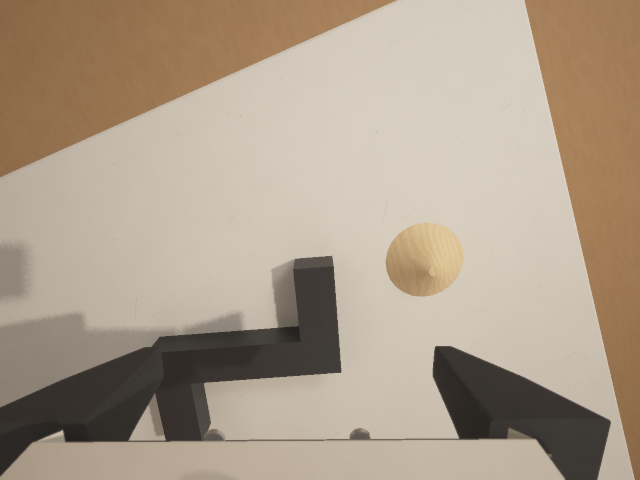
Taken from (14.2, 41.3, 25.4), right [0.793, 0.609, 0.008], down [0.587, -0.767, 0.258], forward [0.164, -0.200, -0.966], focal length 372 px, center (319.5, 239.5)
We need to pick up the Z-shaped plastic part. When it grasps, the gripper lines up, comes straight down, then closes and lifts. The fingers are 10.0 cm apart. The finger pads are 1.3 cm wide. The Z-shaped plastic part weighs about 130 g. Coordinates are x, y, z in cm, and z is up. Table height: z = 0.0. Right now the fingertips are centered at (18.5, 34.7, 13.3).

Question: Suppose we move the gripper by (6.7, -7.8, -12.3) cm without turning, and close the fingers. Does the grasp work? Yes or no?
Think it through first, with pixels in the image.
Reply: Open fingertips: (249, 387) and (381, 387)
Their height above the table: 0.9 cm
Way in: clear.
Between the pads: nothing. They close 1.0 cm to the side of it.
Answer: No

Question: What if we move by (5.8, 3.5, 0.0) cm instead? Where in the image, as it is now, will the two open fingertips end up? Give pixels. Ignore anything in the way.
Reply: (345, 379) and (610, 378)

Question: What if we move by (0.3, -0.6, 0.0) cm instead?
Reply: (160, 376) and (427, 375)

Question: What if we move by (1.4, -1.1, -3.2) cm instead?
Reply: (204, 353) and (419, 352)

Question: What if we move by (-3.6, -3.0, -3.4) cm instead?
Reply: (89, 323) and (308, 322)
